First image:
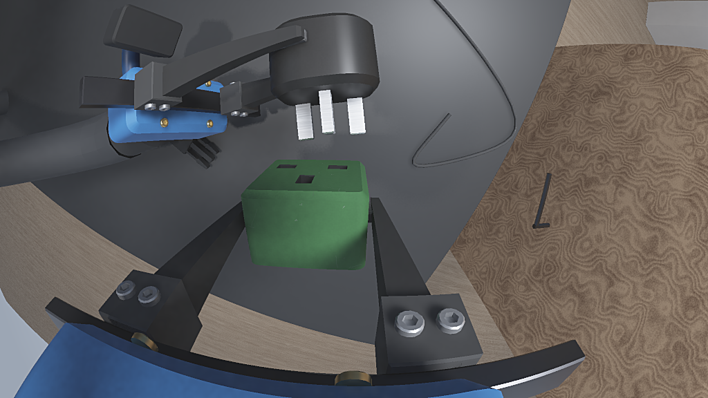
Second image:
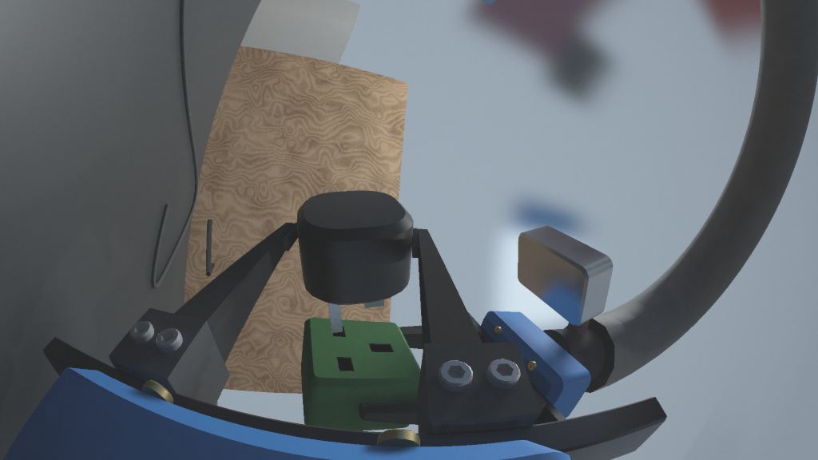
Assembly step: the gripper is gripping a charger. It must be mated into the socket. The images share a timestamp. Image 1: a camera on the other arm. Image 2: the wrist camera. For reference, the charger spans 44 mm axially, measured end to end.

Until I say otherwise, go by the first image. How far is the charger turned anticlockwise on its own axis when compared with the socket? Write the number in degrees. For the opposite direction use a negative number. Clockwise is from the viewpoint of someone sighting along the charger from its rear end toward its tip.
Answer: 1
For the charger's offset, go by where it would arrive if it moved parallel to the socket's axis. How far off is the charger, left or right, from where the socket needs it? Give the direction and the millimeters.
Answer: 8.9 mm right
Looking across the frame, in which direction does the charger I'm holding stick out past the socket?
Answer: To the right.
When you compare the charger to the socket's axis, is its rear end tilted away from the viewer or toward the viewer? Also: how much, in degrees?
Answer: Away, 13 degrees
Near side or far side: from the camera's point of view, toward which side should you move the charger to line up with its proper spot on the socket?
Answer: Near side
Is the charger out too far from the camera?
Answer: Yes
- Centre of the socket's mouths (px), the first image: (308, 173)
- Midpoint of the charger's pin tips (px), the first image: (330, 135)
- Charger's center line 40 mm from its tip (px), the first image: (322, 41)
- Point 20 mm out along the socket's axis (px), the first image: (307, 122)
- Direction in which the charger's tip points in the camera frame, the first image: [0.10, 0.98, 0.17]
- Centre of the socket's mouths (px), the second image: (363, 347)
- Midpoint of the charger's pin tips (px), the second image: (356, 307)
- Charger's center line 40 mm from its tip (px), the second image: (353, 217)
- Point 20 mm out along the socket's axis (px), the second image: (372, 306)
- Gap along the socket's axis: 14.4 mm
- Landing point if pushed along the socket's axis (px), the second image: (350, 335)
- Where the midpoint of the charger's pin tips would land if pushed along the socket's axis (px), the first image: (330, 170)
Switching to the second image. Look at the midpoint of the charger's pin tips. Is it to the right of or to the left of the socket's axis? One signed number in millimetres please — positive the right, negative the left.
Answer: -6.4
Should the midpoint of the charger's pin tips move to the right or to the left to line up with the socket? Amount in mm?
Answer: Right, 6.4 mm
